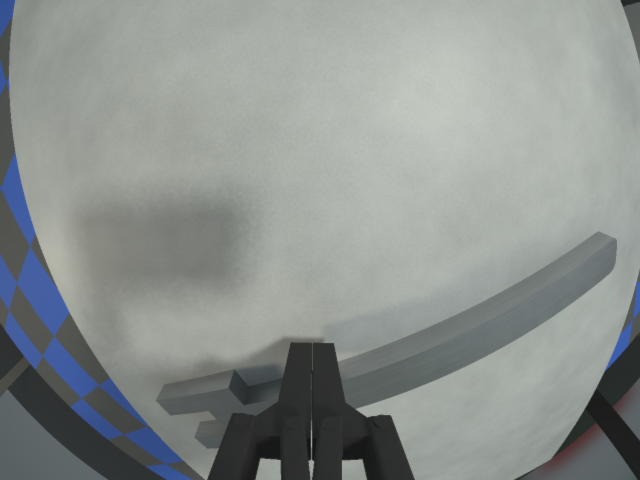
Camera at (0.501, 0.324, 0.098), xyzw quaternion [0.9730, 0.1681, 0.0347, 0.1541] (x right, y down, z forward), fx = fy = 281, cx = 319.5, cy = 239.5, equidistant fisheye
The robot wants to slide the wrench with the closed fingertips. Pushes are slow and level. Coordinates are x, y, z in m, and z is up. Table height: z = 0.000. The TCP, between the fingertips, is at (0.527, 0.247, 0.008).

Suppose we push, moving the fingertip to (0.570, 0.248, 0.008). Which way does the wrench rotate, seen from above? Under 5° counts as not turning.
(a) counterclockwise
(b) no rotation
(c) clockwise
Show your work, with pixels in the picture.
The push goes from (312, 356) to (401, 373).
In the picture, it goes mostly right.
The center of mass is at (390, 371).
The push's line passes through the center of mass.
Pushing right, through the center of mass, slides it with almost no turn.
Answer: b
